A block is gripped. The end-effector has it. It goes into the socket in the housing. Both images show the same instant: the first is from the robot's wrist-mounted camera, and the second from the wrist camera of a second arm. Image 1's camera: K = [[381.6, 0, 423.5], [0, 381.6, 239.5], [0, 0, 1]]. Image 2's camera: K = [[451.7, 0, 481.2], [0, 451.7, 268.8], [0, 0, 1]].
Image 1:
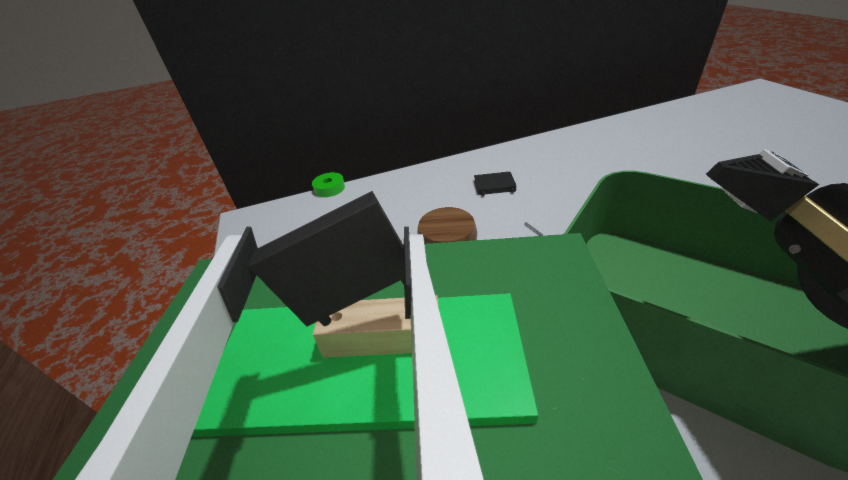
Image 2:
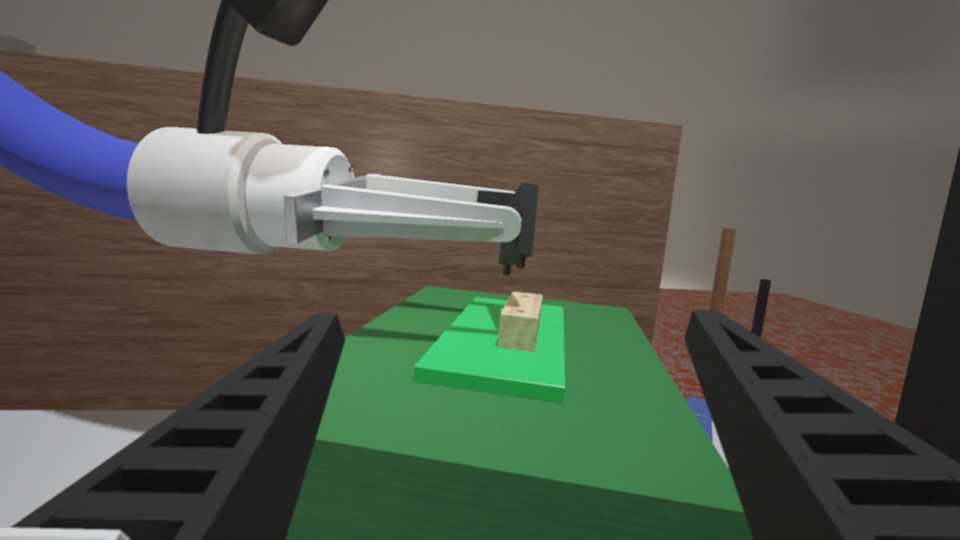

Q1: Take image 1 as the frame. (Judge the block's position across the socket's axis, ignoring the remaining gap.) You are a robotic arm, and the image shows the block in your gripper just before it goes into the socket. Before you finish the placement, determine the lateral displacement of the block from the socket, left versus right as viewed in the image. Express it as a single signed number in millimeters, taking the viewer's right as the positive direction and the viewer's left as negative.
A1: -2.4 mm
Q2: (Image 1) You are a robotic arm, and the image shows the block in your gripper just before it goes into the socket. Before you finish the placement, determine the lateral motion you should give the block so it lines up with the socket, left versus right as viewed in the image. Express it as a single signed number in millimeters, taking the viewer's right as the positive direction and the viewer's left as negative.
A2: +2.4 mm
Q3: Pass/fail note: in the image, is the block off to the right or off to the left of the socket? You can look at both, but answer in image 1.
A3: Off to the left
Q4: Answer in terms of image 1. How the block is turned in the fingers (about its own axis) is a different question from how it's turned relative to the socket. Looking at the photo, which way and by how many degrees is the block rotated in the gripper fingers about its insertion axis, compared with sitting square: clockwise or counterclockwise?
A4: counterclockwise, 12°
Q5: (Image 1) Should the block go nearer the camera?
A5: No
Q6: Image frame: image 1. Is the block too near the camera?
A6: Yes
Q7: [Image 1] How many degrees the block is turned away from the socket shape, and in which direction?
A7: 16° counterclockwise
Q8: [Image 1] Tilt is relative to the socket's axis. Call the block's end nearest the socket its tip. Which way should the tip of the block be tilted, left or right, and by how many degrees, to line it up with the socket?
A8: Left, 15 degrees
